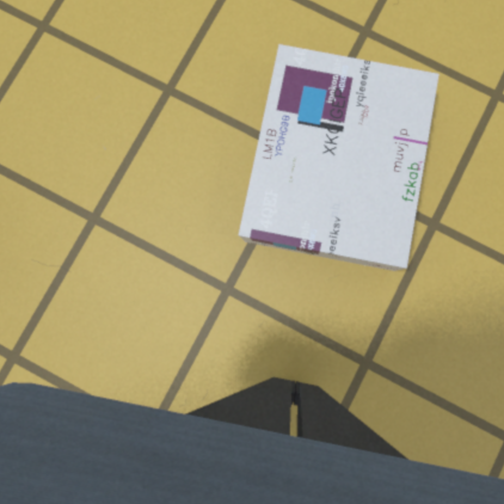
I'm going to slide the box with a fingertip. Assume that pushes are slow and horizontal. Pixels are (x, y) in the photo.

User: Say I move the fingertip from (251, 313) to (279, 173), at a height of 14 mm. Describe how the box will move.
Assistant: It slides, and turns clockwise by about 15° (seen from above).

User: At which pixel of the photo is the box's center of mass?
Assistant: (338, 161)

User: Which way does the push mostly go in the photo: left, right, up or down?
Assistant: up
